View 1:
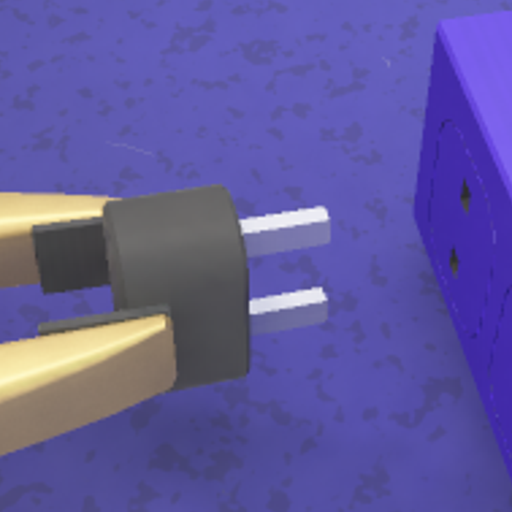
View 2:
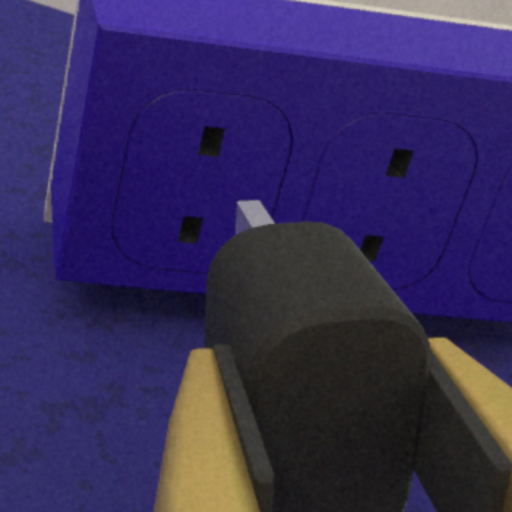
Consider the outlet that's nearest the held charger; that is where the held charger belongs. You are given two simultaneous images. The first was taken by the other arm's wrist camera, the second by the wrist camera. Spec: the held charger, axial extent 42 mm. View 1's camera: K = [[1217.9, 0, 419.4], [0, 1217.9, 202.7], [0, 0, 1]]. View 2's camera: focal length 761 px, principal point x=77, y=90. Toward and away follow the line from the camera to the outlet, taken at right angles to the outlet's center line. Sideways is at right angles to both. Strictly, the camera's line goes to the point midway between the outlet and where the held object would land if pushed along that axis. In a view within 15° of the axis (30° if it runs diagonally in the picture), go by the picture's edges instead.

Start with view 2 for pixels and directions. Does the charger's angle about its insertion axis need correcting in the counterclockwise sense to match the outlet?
No.

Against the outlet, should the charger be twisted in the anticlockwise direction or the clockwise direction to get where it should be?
clockwise

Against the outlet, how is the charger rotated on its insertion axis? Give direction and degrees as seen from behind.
Anticlockwise 10.0°

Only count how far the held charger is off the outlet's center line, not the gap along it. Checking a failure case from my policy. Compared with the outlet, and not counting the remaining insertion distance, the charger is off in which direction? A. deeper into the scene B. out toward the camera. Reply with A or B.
A

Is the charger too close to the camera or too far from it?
Too far

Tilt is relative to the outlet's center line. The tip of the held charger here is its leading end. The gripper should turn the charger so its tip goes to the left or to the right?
So the tip goes to the right.

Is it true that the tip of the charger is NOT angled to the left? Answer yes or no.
no

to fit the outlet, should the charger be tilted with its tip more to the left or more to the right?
right

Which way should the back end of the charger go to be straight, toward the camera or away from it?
Away from the camera, by 1.7°.

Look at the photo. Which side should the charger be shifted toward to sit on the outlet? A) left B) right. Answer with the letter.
A

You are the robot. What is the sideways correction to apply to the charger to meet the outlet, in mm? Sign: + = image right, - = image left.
-1.4 mm
